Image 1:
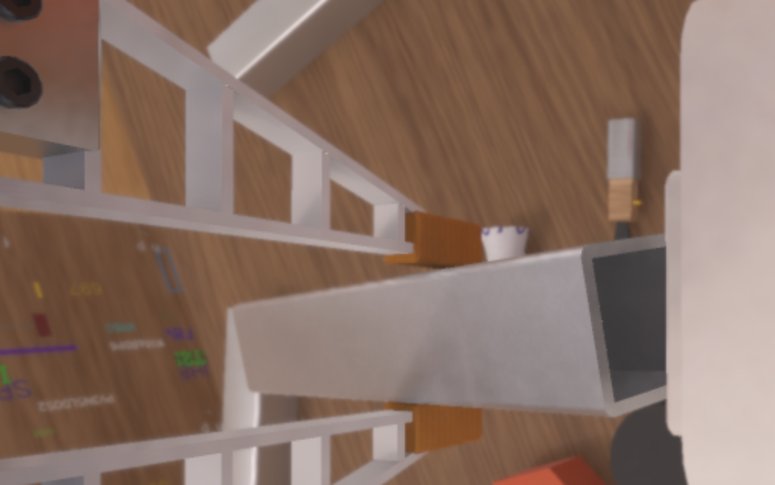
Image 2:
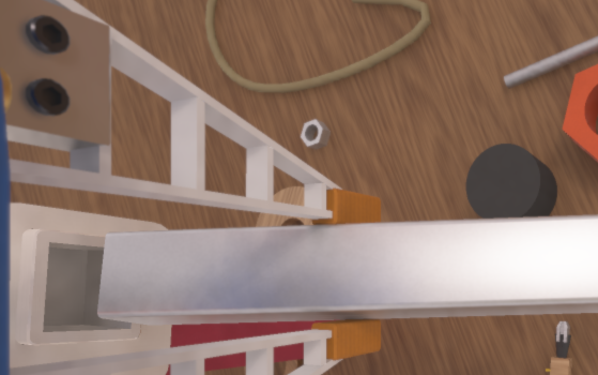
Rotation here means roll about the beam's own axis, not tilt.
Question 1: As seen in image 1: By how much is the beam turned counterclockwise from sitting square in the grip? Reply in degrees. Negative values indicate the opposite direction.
10.4
